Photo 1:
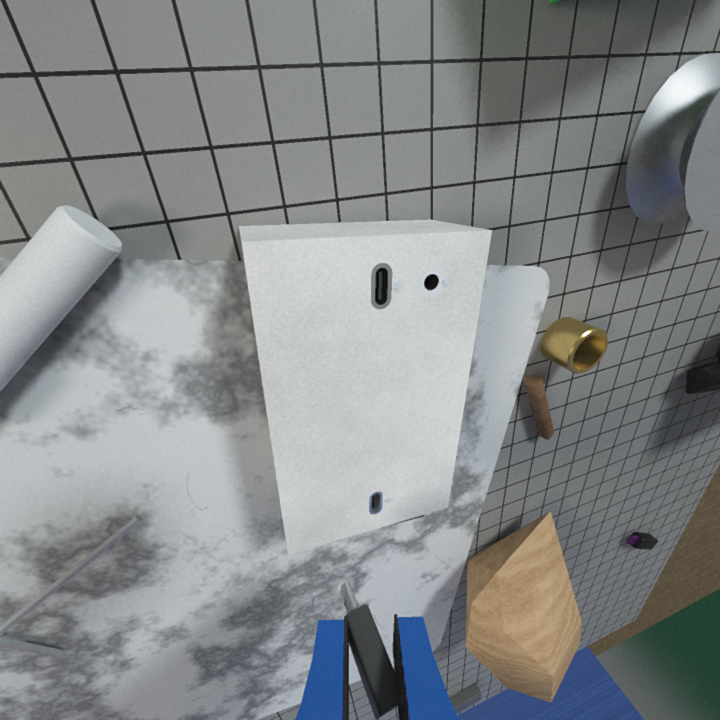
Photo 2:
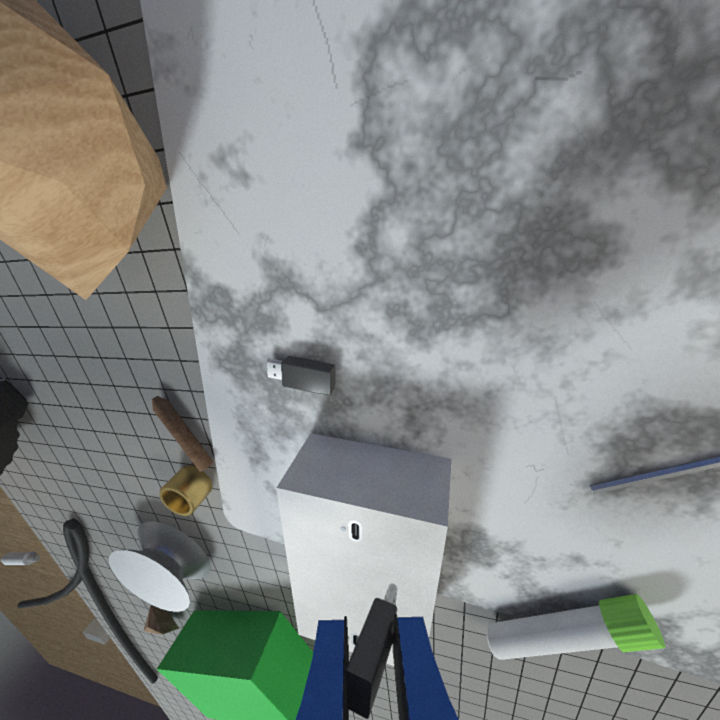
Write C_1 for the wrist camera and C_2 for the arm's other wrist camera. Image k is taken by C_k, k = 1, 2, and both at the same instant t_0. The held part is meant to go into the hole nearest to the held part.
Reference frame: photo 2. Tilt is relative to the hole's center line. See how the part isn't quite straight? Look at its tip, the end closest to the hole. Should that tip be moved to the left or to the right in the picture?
Left
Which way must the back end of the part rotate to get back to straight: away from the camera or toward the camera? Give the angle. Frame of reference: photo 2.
Away from the camera, 13°
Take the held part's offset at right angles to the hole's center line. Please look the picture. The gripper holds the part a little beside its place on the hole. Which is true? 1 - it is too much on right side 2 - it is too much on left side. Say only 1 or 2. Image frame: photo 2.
1
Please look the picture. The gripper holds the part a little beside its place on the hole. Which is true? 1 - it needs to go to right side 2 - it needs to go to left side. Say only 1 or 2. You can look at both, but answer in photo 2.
2
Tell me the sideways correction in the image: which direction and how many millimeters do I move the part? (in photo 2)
Left, 15.8 mm
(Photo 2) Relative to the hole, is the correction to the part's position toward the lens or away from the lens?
Away from the lens
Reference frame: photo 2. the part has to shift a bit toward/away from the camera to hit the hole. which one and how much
away, 6.8 mm
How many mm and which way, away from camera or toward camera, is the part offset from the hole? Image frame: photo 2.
6.8 mm toward the camera.
